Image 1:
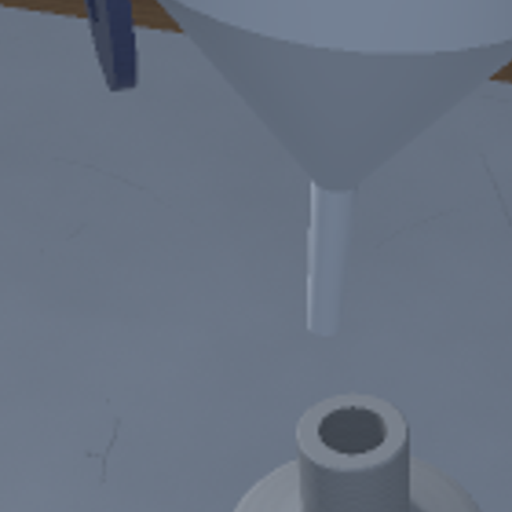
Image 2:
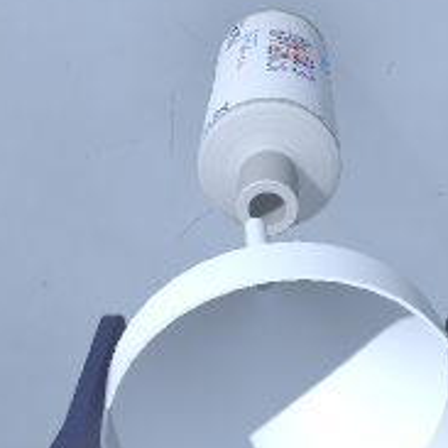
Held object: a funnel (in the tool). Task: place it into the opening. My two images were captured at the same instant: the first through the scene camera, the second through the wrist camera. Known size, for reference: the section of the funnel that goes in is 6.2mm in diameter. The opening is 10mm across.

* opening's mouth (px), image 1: (352, 430)
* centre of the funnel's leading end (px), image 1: (323, 324)
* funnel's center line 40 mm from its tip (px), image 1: (343, 71)
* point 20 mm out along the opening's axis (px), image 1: (349, 325)
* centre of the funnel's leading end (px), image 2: (255, 226)
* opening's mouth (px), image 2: (267, 209)
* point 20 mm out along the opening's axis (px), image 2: (265, 251)
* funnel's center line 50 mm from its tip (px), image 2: (276, 357)
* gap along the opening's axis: 17 mm
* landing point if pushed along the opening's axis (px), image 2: (257, 193)
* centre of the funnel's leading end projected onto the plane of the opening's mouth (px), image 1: (328, 412)
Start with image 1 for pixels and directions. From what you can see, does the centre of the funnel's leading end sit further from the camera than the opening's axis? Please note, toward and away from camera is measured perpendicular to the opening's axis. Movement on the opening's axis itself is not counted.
yes
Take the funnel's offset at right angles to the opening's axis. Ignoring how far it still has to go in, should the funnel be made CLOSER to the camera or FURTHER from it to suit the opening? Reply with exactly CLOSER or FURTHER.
CLOSER
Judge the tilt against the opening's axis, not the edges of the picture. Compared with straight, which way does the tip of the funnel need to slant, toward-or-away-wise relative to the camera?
Away from the camera
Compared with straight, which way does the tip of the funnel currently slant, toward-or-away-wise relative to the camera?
Toward the camera
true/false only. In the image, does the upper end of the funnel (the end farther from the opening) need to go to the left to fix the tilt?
true
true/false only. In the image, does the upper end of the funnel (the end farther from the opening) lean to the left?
false
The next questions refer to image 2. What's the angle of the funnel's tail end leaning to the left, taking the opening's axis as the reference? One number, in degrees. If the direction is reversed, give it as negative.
-6
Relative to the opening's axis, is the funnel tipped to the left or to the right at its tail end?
right
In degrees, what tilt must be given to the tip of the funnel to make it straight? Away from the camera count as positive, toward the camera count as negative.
-2°
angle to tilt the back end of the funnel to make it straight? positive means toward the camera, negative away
-2°
